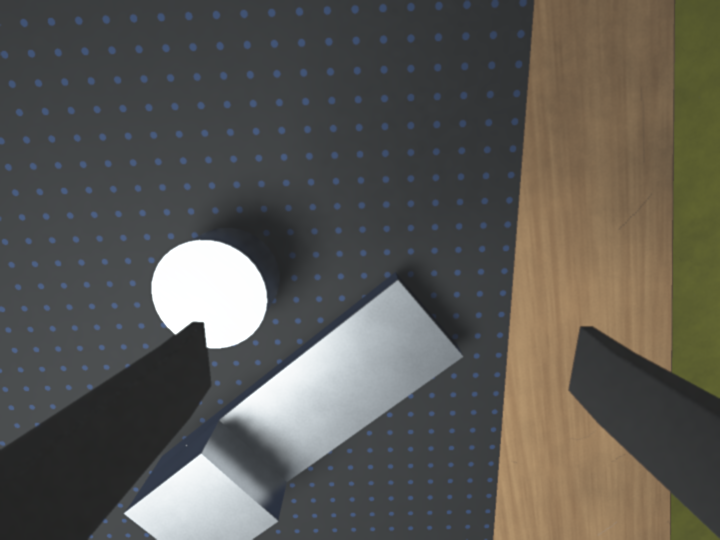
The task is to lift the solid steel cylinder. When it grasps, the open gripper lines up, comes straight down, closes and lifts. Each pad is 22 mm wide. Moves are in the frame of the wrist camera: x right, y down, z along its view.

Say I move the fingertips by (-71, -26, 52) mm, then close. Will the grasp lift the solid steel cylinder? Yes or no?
Yes

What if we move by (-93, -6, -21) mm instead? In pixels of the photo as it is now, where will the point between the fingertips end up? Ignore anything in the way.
(22, 353)

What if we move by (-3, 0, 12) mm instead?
(379, 349)
